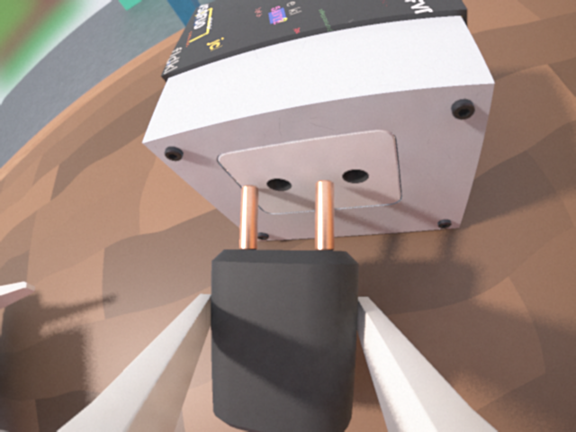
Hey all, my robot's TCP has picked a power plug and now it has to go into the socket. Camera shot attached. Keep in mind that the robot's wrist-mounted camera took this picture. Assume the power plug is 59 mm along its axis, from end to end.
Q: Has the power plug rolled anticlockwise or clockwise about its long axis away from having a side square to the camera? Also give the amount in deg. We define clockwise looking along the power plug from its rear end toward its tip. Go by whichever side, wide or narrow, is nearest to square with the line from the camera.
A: 20° anticlockwise

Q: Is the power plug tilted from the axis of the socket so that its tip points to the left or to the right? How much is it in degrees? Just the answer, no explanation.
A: 3° left

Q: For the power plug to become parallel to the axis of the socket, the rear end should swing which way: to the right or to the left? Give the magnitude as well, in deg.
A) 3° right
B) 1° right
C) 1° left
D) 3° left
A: D

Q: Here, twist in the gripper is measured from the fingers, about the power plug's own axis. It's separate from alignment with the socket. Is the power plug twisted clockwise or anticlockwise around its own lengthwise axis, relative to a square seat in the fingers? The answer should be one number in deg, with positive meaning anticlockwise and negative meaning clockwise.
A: 20

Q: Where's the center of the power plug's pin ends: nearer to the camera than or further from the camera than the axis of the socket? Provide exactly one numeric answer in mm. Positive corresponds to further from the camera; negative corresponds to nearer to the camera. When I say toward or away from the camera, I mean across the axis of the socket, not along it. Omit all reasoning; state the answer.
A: 0.7

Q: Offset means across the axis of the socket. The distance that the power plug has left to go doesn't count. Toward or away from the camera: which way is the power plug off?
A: Away from the camera

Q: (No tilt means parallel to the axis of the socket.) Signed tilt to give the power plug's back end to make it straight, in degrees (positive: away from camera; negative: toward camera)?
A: -17°

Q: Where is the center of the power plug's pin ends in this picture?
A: (286, 183)

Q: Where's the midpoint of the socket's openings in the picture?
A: (316, 180)

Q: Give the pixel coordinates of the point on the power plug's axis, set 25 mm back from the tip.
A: (284, 289)

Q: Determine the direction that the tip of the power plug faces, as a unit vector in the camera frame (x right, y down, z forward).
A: [0.02, -0.99, 0.13]

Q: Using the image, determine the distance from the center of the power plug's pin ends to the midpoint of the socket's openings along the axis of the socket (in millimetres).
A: 1.1

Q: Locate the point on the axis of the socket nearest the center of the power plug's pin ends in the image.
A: (316, 184)

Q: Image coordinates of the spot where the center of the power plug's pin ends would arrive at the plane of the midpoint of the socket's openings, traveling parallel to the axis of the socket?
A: (286, 180)
